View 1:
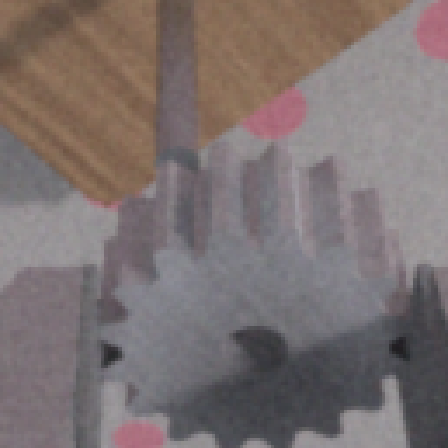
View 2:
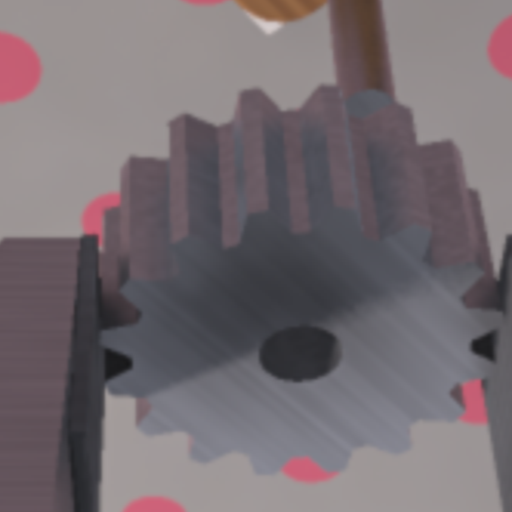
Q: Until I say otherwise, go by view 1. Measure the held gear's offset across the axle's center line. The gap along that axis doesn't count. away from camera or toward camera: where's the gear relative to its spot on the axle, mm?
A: away from camera, 1 mm
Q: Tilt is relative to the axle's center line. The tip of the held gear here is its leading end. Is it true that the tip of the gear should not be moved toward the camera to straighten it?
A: No
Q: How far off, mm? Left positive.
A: -9 mm
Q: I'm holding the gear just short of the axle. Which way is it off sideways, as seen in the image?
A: Right.
